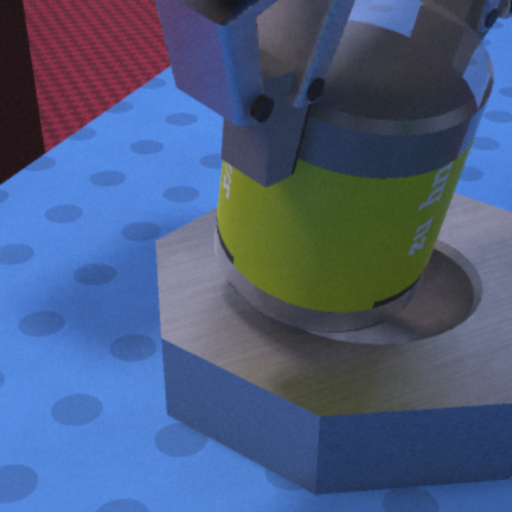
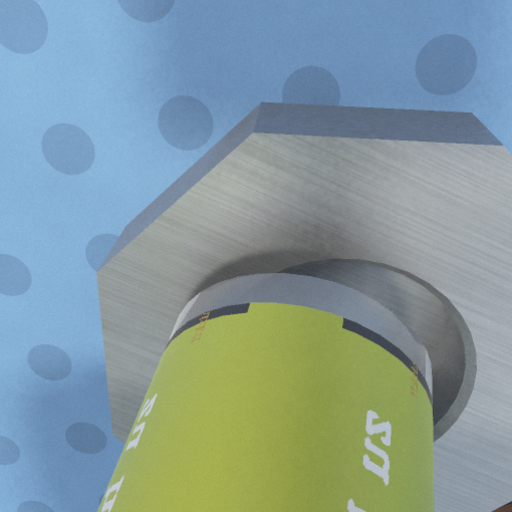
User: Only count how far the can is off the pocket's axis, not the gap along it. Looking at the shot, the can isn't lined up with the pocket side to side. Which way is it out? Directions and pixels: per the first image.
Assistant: Left

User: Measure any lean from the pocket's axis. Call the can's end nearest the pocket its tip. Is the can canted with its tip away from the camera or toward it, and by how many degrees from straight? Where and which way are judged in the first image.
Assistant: Tip away from the camera, 14°

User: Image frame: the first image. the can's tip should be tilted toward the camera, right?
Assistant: yes

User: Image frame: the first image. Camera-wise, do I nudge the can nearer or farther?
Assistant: farther

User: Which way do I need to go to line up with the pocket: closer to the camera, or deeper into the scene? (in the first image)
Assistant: Deeper into the scene.

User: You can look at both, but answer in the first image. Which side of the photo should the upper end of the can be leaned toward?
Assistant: The left.
